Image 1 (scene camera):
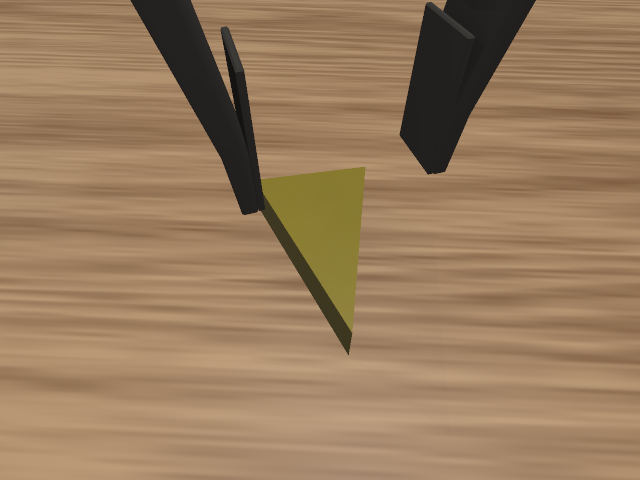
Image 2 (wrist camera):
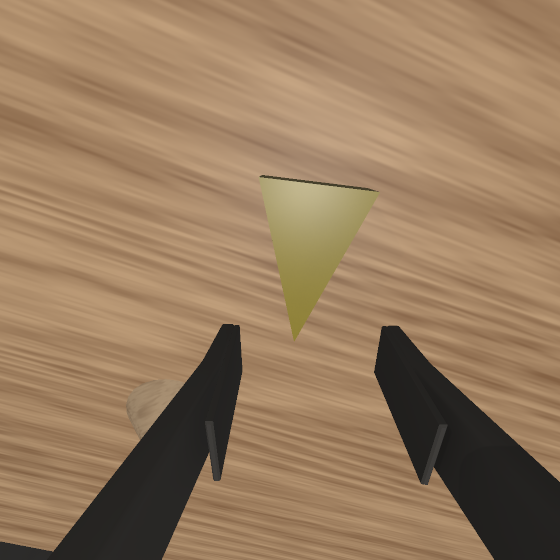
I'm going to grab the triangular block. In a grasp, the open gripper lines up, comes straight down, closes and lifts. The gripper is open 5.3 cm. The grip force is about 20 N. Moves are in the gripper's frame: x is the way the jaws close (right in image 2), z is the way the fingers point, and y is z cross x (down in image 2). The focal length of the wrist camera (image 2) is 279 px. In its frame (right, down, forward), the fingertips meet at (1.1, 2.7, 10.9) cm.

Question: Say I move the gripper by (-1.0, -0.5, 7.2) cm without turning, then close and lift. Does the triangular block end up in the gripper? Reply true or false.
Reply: false

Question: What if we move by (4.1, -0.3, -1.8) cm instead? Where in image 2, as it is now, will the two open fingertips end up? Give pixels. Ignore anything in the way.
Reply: (358, 376) and (522, 378)

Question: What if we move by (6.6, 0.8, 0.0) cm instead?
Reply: (407, 366) and (542, 367)

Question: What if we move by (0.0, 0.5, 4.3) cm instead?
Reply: (253, 306) and (351, 307)

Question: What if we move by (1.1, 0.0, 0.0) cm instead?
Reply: (268, 349) and (404, 350)
